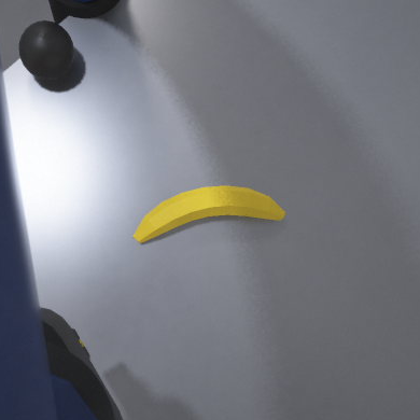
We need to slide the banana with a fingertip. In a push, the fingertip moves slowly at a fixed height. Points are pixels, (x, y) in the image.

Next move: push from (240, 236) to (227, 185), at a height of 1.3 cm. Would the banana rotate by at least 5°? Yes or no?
Yes
